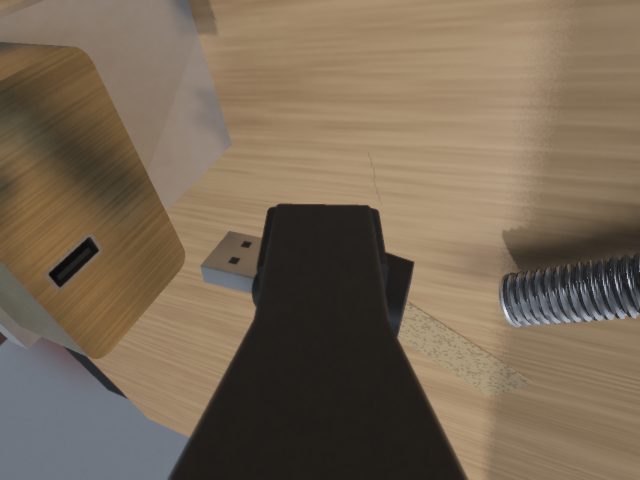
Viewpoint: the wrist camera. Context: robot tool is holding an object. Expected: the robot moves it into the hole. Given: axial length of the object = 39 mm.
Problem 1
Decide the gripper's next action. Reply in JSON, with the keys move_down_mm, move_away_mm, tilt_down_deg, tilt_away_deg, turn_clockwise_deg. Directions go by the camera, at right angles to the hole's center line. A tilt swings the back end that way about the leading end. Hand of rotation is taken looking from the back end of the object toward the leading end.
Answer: {"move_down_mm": 10.0, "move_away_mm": -0.8, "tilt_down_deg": 3, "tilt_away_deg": -7, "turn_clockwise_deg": -9}
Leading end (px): (216, 255)
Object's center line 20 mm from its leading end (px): (308, 276)
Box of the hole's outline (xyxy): [47, 235, 99, 288]
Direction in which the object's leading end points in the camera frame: [-0.95, -0.19, 0.25]
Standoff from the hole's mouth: 35.6 mm
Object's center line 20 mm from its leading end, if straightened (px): (303, 279)
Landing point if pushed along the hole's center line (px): (93, 221)
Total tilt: 8 degrees
